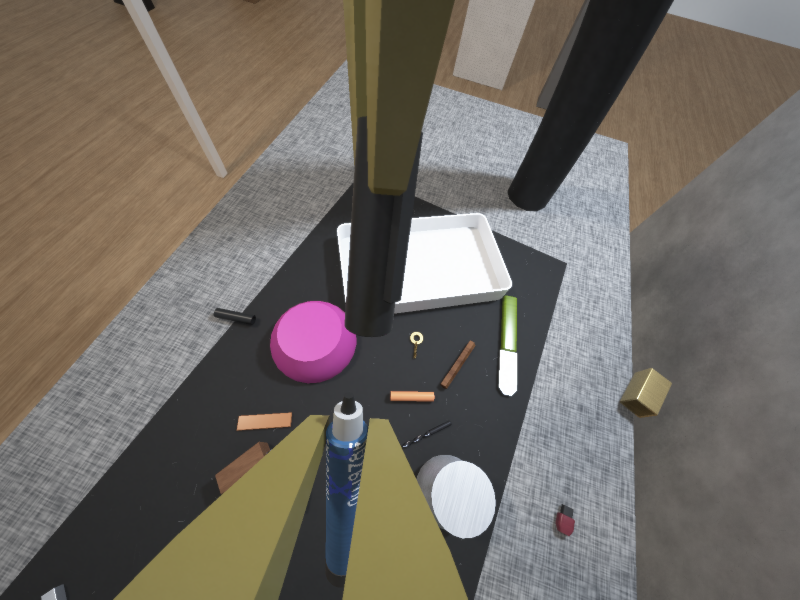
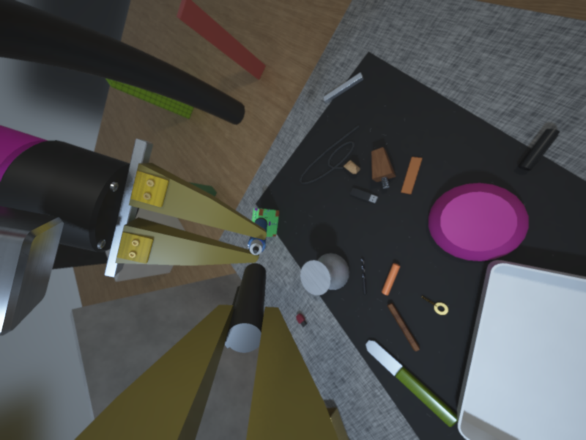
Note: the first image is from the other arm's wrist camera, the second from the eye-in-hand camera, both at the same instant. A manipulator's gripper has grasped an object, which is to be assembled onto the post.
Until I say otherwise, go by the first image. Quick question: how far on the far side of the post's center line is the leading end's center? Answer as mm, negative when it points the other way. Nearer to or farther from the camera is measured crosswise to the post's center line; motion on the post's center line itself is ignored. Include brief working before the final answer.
The first image: leading end at (368, 326), post at (348, 395)
The second image: leading end at (255, 273), post at (255, 251)
Let g be the gap along the axis, d the offset away from the first image's camera, and s the offset to the right in the first image
s ≈ 4.7 mm
In the first image it looks 18.1 mm out along the axis: 0.79 g + 0.61 d - 0.02 s = 18.1
In the second image it looks 2.4 mm across the axis (right is positive): 1.0 d - 0.03 s = 2.4
Solving: g = 21.1 mm, d = 2.5 mm
So: 2.5
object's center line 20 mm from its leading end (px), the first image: (375, 255)
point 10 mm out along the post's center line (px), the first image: (349, 365)
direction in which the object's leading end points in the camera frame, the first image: [-0.12, 0.93, 0.34]
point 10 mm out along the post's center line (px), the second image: (254, 257)
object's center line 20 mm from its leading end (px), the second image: (251, 292)
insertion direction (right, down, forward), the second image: [-0.09, -0.23, 0.97]
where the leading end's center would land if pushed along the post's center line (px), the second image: (257, 259)
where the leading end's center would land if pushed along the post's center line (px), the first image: (365, 389)
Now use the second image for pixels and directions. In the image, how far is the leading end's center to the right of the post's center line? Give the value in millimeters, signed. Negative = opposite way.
2.3
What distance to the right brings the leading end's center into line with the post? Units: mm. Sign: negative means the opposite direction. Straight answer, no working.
-2.3
